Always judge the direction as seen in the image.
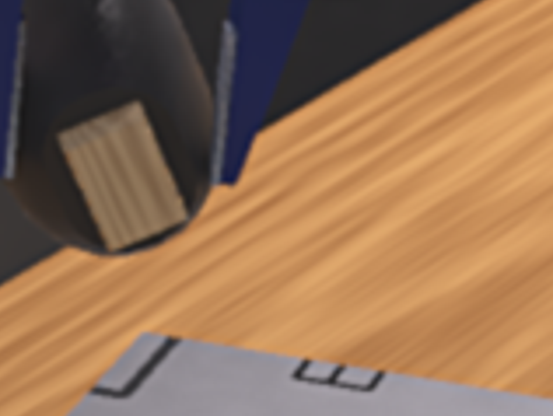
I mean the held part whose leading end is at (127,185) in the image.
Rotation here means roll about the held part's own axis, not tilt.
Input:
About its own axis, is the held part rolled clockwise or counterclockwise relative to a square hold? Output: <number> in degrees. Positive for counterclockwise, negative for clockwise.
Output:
27
